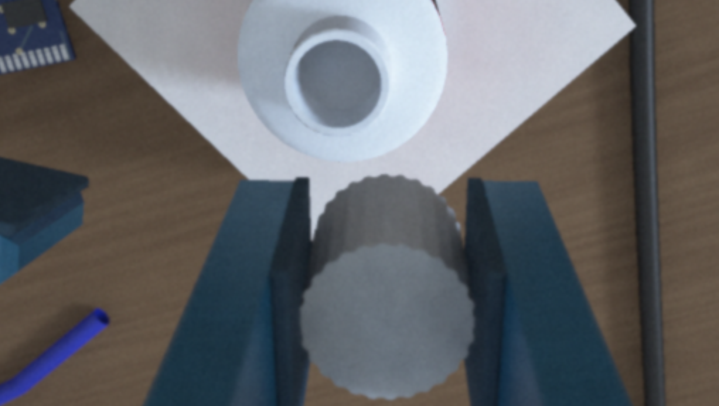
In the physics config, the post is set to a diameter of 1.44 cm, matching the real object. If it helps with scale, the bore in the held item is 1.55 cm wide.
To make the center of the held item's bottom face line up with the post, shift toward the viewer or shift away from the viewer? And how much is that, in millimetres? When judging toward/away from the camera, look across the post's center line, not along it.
18.6 mm toward
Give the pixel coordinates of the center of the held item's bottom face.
(387, 244)
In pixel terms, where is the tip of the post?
(337, 84)
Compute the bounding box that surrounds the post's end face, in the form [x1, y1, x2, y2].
[283, 29, 391, 137]
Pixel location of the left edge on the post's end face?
(283, 80)
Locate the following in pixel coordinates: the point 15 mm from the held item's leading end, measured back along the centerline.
(387, 294)
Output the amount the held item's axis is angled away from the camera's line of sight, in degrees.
23.5
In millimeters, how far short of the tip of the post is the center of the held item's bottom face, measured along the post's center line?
Unclear when looking along the axis: roughly 5 to 18 mm. A look from the side would help.
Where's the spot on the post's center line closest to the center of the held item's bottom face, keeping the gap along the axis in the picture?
(333, 101)
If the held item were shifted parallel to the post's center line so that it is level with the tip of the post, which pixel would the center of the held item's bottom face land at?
(387, 220)
